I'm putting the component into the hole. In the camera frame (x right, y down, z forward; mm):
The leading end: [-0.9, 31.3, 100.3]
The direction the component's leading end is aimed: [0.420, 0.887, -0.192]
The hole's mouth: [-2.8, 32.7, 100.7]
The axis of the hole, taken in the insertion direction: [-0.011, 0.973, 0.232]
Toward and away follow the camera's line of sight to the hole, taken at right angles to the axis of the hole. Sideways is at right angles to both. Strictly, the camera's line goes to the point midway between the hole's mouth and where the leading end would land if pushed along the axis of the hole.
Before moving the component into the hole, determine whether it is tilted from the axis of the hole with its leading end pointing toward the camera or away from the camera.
toward
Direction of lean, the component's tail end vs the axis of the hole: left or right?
left
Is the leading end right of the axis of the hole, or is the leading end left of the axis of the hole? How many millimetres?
1.9 mm right
